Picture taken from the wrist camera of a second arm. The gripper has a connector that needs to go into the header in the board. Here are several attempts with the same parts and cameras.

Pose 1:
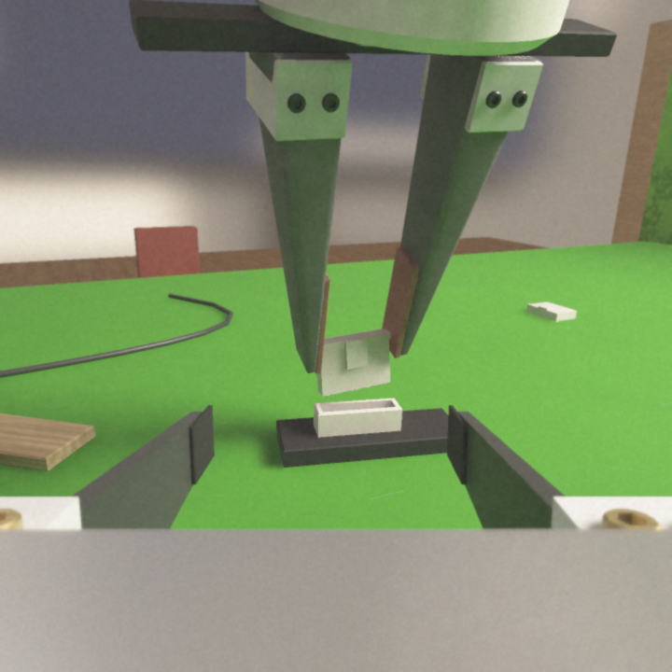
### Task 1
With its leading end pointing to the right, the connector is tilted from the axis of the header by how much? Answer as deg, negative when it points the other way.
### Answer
5

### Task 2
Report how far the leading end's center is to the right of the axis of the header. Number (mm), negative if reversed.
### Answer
-1.5

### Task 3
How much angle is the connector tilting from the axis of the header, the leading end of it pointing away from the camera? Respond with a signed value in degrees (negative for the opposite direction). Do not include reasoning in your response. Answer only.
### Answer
1

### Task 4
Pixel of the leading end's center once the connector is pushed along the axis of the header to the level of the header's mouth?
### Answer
(354, 400)

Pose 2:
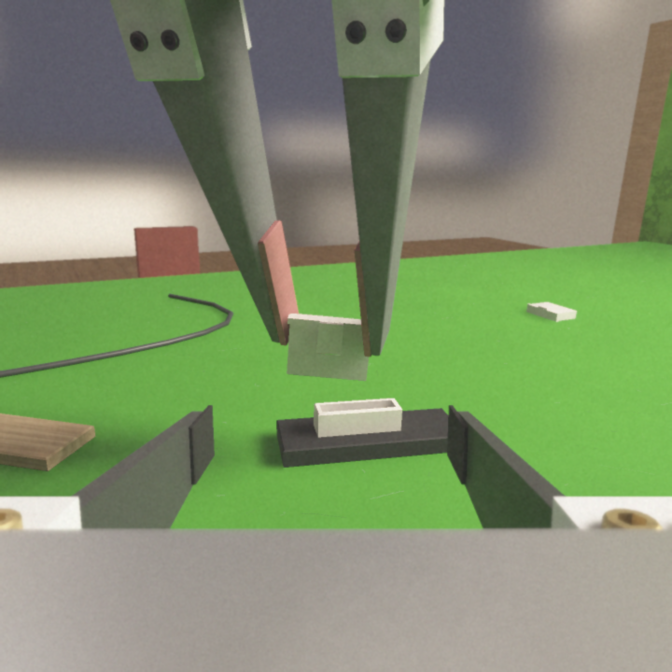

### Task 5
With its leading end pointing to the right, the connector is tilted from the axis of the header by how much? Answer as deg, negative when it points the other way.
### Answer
-4

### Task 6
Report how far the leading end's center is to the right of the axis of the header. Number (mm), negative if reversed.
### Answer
-11.4

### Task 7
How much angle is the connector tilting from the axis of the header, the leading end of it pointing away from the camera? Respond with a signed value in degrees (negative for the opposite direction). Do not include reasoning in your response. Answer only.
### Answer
0

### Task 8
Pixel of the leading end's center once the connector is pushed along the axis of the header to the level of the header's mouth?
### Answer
(325, 417)

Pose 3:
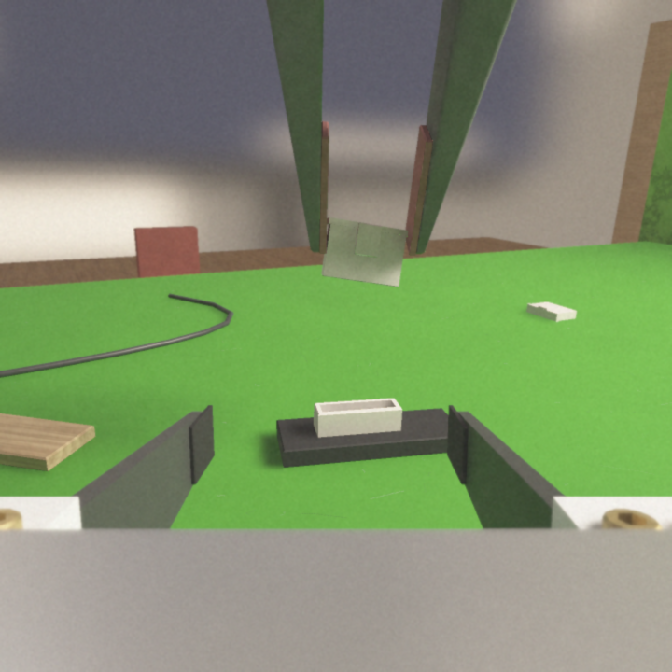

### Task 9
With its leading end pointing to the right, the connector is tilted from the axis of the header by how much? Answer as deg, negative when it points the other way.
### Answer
-6

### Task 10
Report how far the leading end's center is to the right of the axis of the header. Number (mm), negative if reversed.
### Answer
-1.0

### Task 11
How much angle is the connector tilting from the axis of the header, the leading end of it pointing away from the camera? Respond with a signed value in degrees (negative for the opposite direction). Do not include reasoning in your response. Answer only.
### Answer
-11

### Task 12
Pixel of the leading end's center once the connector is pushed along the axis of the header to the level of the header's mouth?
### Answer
(355, 400)

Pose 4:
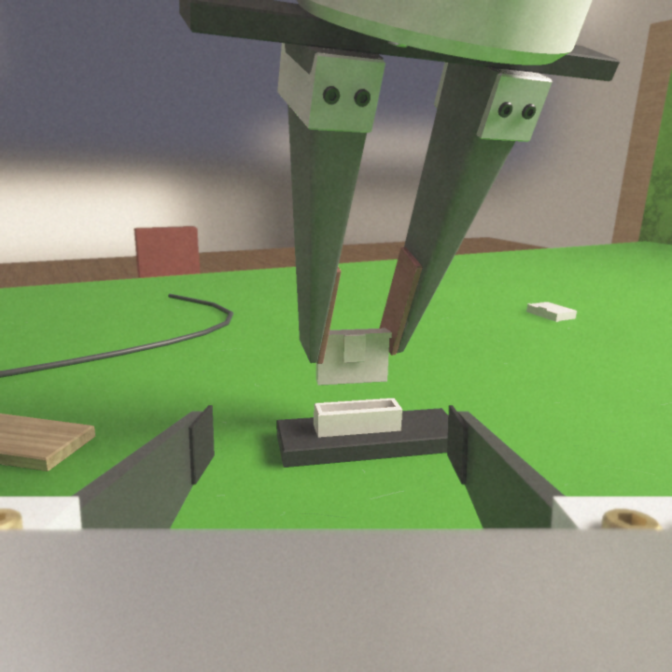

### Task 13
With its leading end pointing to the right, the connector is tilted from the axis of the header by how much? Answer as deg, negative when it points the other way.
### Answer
0

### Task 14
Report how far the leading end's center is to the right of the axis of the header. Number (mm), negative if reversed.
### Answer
-2.7

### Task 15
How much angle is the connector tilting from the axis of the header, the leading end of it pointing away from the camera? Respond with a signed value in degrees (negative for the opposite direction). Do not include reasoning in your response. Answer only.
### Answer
0

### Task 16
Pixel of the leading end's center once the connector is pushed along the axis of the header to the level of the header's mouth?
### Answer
(351, 393)

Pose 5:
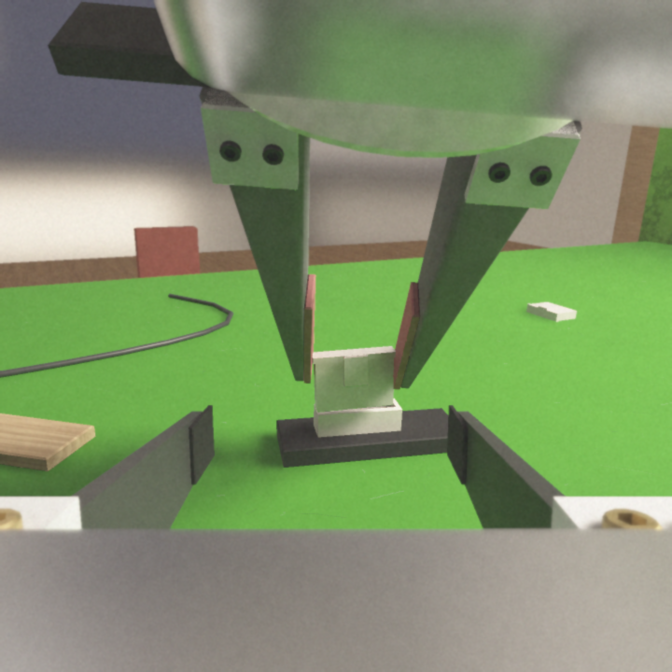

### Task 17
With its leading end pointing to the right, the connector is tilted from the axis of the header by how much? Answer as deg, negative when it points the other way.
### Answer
3

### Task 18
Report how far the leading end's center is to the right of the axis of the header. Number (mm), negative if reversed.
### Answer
-1.3

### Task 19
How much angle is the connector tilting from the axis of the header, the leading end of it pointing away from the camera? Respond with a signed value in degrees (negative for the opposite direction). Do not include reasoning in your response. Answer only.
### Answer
0

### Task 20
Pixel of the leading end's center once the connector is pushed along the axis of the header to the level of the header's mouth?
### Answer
(353, 416)

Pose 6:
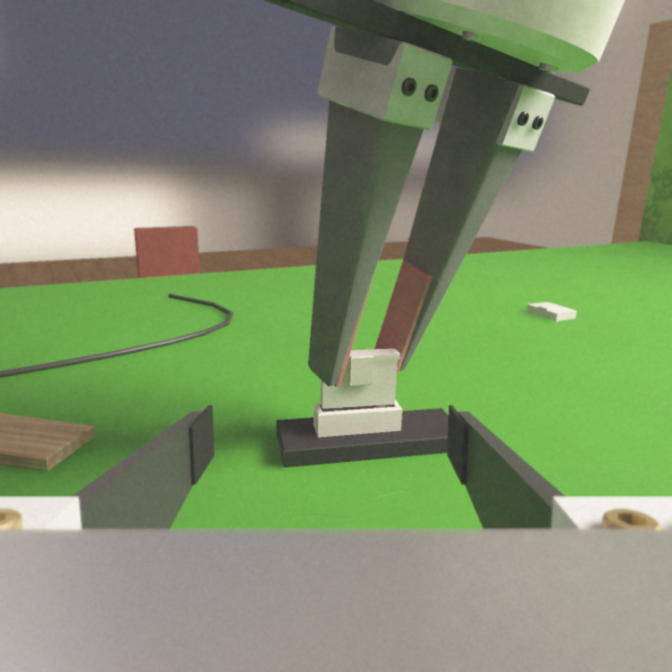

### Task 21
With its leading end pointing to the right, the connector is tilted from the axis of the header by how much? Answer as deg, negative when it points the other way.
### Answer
0

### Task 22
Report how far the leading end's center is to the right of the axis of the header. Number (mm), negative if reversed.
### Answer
-0.2

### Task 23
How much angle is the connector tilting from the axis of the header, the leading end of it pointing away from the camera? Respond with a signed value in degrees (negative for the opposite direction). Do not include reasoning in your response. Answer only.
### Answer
0

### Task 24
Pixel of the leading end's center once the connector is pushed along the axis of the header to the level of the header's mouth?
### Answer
(357, 405)
